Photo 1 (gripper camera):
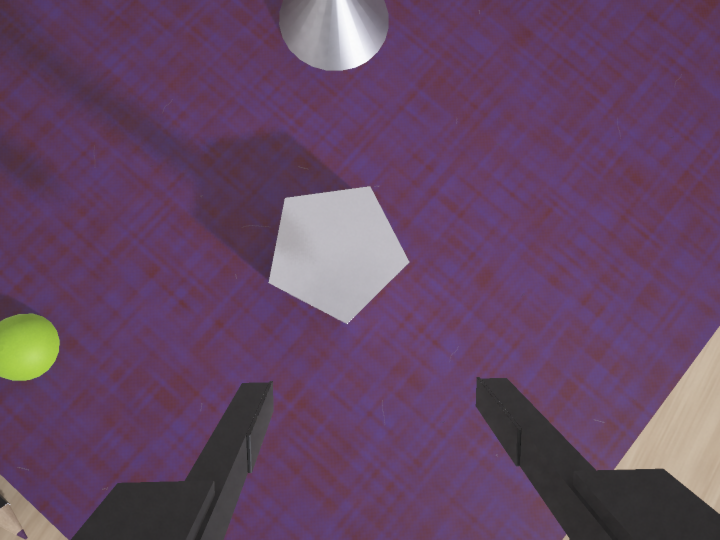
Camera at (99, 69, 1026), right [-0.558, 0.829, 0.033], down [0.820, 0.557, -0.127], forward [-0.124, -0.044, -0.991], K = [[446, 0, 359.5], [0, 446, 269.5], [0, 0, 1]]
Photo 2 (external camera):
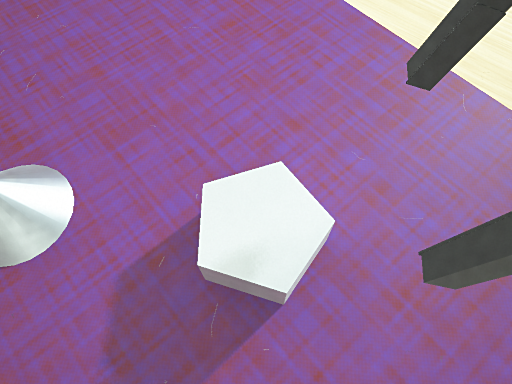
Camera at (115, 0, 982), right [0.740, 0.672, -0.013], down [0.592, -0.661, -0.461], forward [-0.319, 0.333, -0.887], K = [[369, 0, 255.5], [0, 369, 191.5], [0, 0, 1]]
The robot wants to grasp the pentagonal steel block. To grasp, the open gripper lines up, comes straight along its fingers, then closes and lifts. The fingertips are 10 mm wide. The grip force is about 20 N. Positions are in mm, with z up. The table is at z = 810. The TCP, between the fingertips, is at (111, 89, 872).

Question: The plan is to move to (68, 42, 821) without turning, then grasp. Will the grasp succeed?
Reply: Yes.
